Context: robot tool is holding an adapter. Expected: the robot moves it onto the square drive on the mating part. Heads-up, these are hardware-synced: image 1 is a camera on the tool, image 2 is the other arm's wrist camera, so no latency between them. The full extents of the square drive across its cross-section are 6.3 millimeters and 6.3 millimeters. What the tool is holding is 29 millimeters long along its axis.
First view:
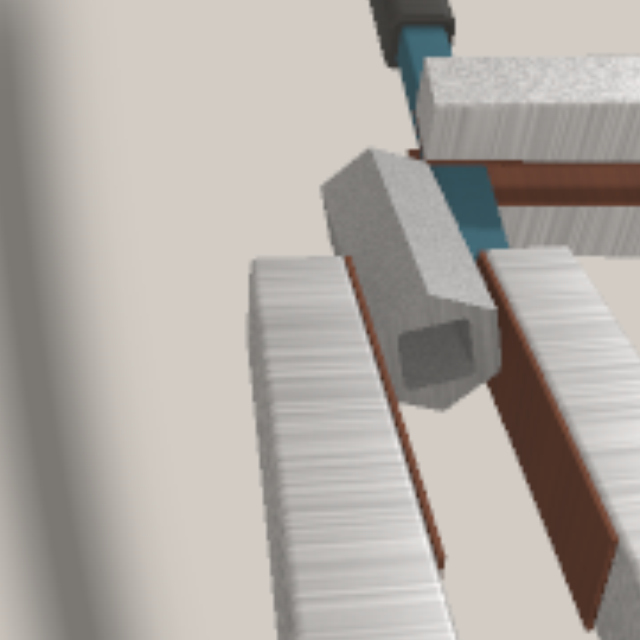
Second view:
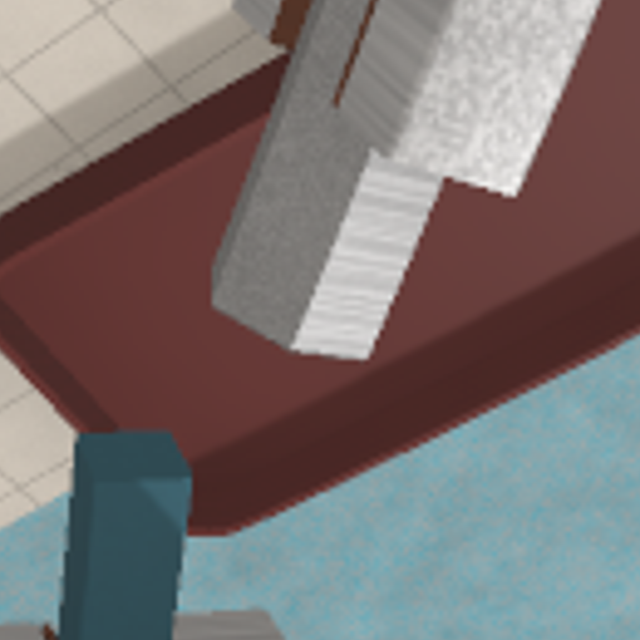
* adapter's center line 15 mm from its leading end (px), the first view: (406, 274)
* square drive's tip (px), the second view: (133, 455)
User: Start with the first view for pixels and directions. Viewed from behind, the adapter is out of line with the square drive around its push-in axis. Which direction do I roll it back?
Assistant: Clockwise
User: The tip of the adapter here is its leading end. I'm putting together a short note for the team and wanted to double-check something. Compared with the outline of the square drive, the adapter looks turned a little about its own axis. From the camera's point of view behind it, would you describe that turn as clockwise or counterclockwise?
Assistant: Counterclockwise
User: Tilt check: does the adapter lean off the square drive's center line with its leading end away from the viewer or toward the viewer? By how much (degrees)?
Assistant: 14° away
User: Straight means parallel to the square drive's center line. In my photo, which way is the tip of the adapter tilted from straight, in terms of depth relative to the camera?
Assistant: Away from the camera
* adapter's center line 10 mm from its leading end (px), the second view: (337, 191)
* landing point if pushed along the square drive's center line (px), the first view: (375, 186)
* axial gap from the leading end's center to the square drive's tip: 2.2 mm
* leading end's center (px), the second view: (286, 317)
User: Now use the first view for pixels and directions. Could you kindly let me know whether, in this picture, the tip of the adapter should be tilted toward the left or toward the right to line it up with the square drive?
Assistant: The tip should be tilted toward the right.
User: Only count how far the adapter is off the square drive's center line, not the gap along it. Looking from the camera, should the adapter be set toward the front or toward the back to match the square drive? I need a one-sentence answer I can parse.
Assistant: It should be set toward the back.
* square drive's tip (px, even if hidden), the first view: (482, 274)
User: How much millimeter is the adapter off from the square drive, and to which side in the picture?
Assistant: 9.7 mm to the left
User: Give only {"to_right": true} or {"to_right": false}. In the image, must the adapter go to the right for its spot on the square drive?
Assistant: {"to_right": true}
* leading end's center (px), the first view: (377, 200)
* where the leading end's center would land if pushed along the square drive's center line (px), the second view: (282, 345)
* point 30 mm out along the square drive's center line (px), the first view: (533, 483)
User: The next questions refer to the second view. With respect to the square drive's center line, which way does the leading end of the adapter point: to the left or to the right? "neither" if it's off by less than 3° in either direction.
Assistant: left
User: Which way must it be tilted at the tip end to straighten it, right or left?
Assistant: right
